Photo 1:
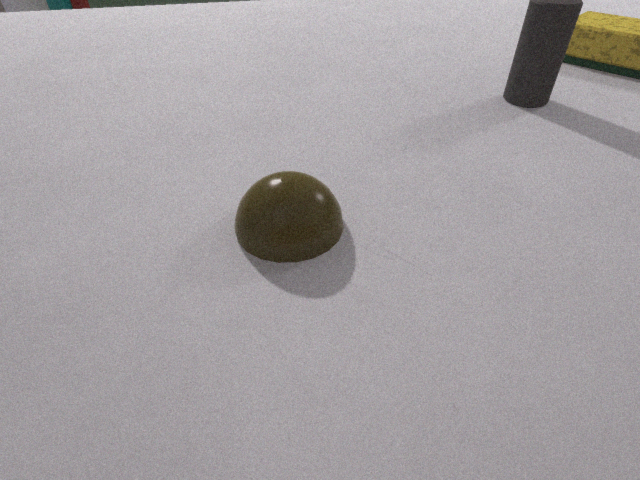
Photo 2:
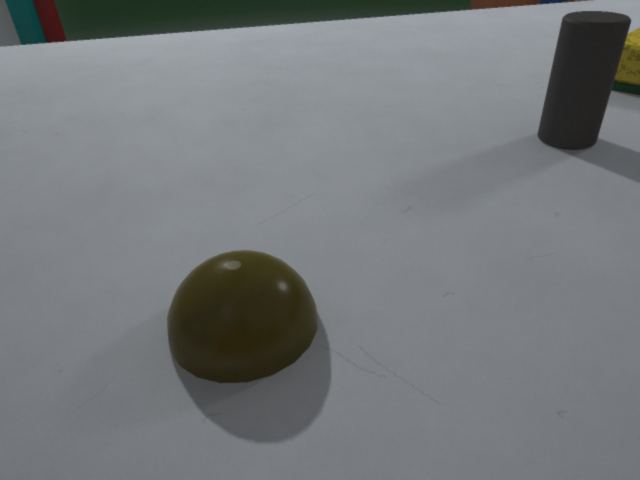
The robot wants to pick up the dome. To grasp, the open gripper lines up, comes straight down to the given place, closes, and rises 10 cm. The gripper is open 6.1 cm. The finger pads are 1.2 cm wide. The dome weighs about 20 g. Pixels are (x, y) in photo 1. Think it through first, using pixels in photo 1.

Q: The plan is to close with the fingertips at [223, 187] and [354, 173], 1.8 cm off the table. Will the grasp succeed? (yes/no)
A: Way in: clear.
The fingers overlap it by 0.7 cm from their tips.
They meet a corner or a slope.
That's too steep for friction to hold.
Answer: no
